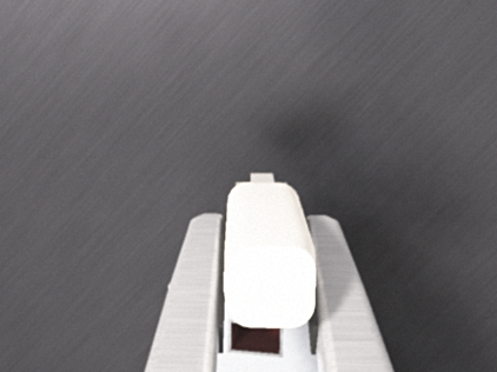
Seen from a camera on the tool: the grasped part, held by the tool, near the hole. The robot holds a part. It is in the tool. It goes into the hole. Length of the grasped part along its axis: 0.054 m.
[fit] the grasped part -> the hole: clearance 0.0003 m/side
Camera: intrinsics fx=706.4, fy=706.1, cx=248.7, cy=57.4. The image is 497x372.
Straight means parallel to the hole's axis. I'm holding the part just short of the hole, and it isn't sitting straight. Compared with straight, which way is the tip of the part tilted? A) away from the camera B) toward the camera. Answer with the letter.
A

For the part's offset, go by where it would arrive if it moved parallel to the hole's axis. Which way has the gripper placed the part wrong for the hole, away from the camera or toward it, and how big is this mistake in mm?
Toward the camera, 36.2 mm.

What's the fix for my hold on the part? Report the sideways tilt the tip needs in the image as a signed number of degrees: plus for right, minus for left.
8°
